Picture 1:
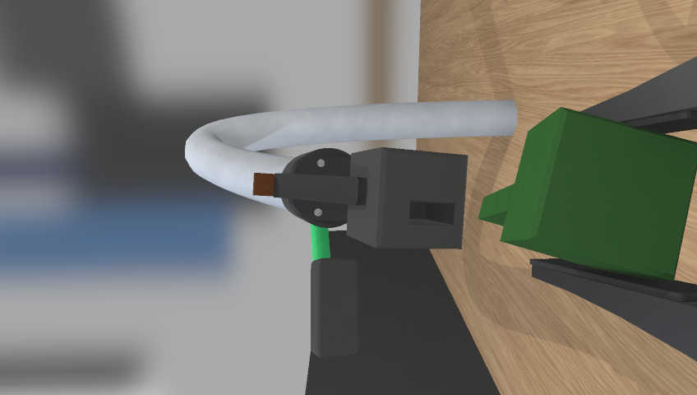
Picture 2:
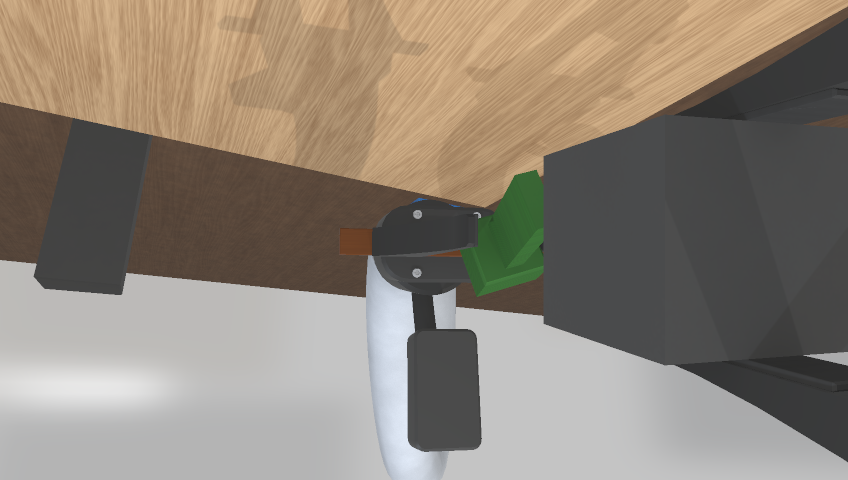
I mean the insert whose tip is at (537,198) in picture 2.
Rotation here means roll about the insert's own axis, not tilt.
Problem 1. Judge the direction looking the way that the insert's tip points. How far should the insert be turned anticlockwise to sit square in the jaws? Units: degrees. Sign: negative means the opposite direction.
14.6
